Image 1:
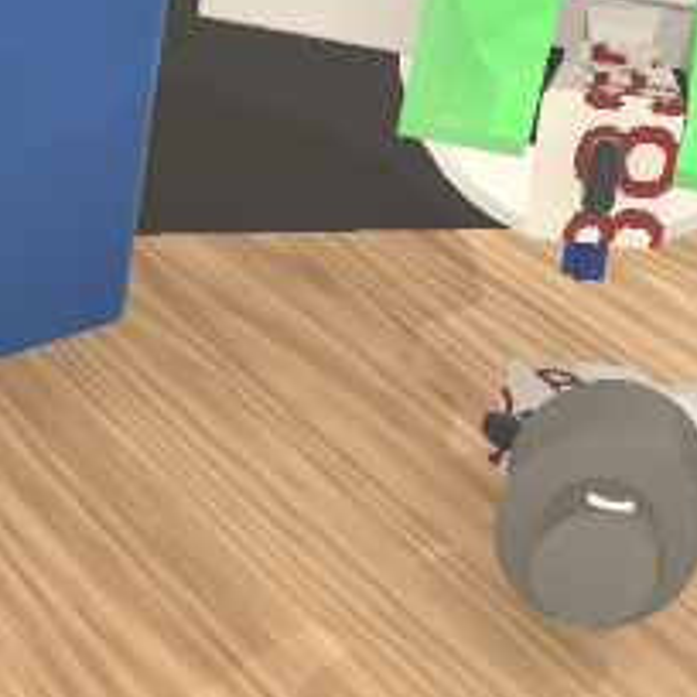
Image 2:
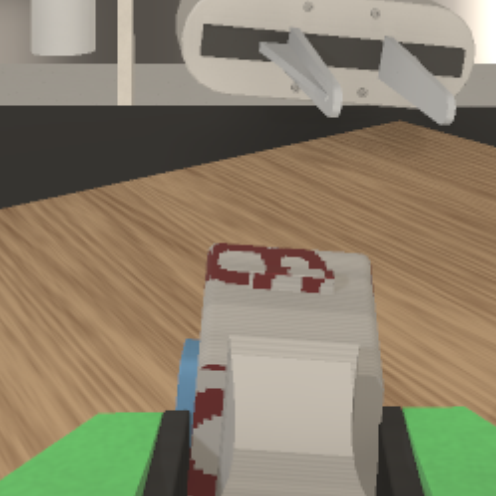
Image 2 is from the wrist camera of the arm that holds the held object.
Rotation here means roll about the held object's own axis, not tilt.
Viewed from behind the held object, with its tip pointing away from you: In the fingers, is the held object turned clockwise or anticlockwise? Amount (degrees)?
5.0° clockwise
